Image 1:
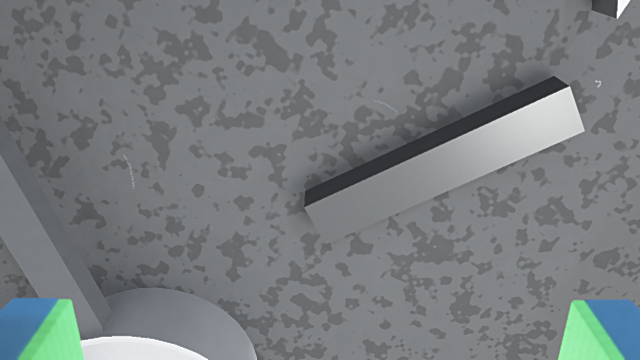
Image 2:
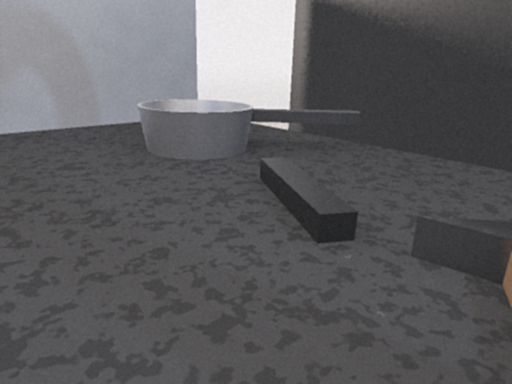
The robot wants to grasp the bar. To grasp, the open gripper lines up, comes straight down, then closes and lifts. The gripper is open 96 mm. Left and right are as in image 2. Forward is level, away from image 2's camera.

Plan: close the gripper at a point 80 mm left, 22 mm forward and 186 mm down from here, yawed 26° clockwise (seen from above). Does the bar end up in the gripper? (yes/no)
no
